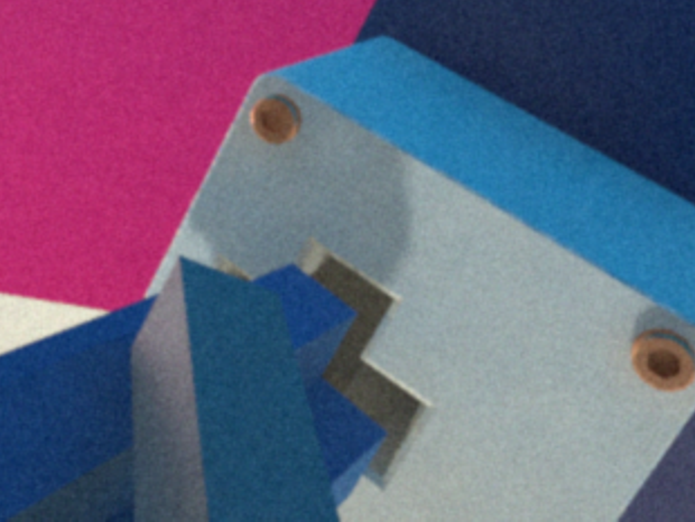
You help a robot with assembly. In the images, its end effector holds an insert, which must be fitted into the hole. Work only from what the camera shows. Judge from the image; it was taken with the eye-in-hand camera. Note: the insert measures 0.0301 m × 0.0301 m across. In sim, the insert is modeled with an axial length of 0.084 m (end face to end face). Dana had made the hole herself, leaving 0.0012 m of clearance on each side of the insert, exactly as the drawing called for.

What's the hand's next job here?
Tilt the insert's tail end 7° right and 4° down in the image, pivoting on its tip. Move the insert 2 mm down in the image. Then push it straight in.
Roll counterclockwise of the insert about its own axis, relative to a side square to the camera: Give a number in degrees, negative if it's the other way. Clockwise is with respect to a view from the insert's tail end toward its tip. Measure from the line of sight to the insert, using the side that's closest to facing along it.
23
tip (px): [271, 380]
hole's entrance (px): [297, 367]
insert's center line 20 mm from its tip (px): [191, 430]
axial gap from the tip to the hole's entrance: 10 mm
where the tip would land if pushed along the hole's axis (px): [295, 353]
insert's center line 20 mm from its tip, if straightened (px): [211, 448]
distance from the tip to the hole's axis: 2 mm
